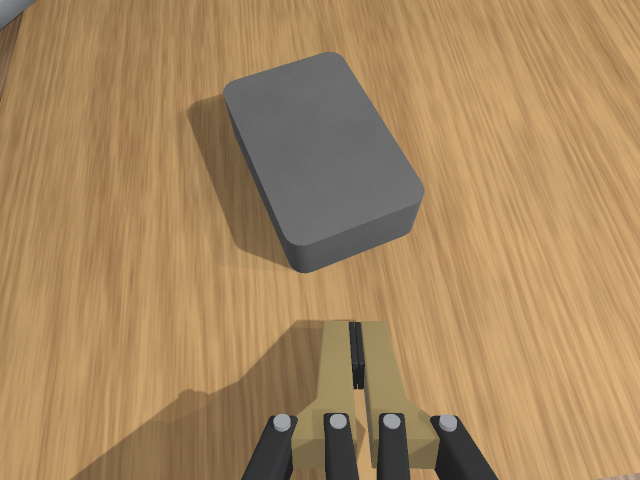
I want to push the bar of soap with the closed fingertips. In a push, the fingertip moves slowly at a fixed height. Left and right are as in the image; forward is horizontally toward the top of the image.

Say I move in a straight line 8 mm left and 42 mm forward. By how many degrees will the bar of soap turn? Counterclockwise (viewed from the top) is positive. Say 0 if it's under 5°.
0
